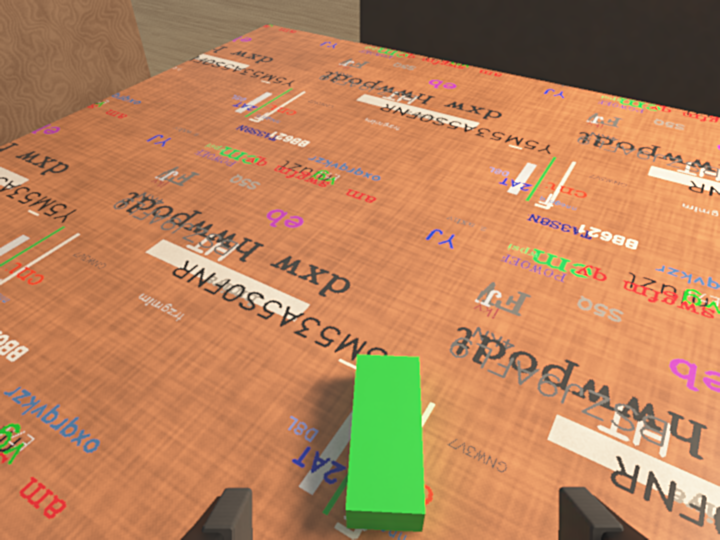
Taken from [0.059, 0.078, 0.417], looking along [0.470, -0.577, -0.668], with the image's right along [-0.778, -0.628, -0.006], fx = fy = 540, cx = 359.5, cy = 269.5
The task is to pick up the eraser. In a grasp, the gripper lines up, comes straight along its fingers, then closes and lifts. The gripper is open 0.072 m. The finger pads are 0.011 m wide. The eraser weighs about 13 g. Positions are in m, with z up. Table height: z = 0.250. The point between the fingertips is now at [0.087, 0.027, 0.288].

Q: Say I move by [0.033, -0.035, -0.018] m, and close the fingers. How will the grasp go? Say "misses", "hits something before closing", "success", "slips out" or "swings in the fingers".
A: misses

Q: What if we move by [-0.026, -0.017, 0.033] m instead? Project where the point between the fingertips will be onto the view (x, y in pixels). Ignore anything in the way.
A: [574, 453]

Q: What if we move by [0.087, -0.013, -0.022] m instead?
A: [222, 357]
